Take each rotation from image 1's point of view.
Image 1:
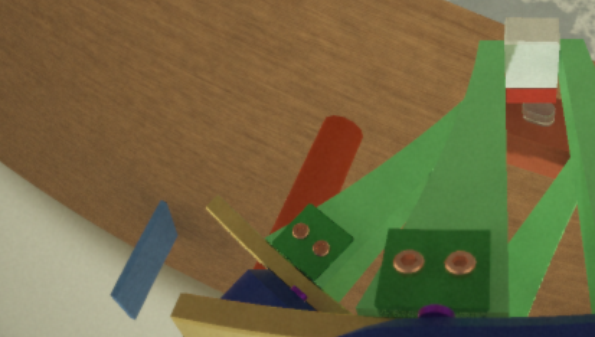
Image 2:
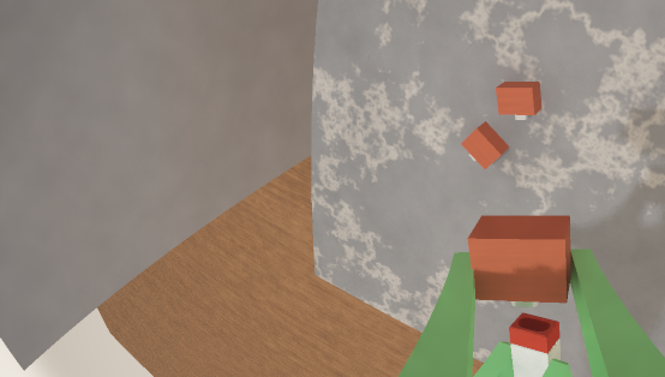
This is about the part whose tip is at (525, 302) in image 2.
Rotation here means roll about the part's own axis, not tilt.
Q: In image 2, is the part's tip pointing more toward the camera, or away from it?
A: Away

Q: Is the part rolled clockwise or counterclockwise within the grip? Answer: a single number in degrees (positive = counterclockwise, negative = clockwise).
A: 13
